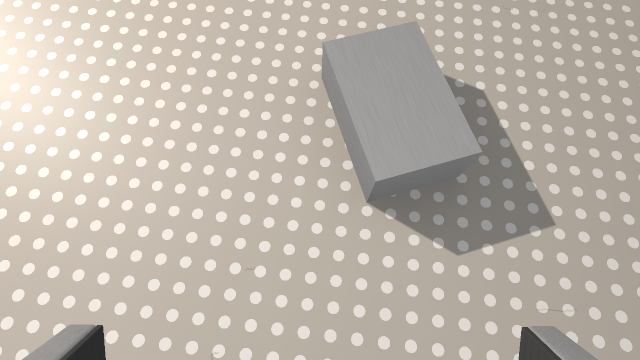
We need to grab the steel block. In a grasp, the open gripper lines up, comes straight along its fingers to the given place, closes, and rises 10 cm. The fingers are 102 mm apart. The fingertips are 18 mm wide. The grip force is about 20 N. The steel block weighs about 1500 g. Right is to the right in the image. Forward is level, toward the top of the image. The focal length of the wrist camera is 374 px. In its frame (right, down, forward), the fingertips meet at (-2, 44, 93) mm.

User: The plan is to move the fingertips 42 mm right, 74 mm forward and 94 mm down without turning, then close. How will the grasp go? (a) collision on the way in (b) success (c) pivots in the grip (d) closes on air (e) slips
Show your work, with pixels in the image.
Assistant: Open fingertips: (298, 196) and (481, 197)
Their height above the table: 16 mm
Way in: clear.
The fingers overlap it by 11 mm from their tips.
They meet a corner or a slope.
That's too steep for friction to hold.
Answer: e

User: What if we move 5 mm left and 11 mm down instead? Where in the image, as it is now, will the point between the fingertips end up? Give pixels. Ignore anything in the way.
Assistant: (295, 355)

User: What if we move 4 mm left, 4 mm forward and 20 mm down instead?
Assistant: (301, 336)

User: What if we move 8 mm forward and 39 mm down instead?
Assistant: (313, 325)

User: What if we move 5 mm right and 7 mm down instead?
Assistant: (331, 356)
